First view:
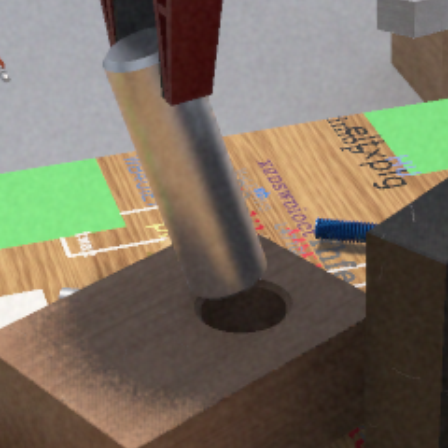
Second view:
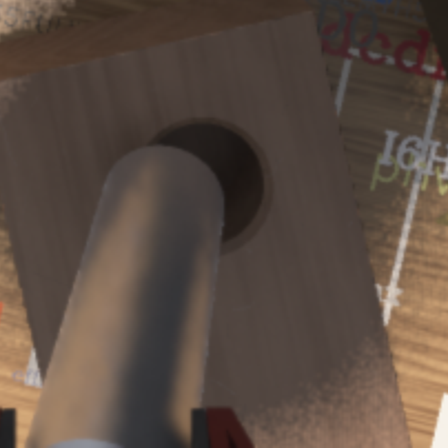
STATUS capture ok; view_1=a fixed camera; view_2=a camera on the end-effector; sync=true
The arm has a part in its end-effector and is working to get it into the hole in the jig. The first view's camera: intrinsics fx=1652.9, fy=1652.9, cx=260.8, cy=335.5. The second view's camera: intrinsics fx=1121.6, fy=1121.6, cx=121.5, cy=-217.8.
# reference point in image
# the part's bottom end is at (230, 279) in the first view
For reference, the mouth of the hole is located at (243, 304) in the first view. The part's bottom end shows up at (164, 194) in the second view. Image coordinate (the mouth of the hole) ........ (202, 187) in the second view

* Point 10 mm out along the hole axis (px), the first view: (242, 276)
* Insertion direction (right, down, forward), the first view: [0.03, 0.82, 0.57]
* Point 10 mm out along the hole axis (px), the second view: (206, 206)
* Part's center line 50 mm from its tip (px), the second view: (126, 376)
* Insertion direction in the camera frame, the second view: [0.00, 0.00, 1.00]
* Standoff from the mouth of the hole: 4.3 mm
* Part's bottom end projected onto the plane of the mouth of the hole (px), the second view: (164, 187)
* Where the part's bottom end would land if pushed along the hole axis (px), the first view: (230, 292)

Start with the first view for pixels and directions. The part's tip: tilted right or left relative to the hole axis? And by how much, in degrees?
Right, 15°

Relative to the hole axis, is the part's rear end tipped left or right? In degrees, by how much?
Left, 15°

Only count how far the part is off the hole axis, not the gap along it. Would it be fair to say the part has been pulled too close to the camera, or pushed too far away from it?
pushed

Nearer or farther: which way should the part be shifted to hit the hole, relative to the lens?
Nearer

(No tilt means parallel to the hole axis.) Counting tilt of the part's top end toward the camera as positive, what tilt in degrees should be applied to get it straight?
2°

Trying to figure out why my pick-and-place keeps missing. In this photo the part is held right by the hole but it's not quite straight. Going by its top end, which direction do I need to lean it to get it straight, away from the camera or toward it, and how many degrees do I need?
Toward the camera, 2°

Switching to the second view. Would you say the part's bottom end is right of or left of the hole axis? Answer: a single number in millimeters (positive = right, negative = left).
-7.8

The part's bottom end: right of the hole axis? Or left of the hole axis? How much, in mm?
Left, 7.8 mm
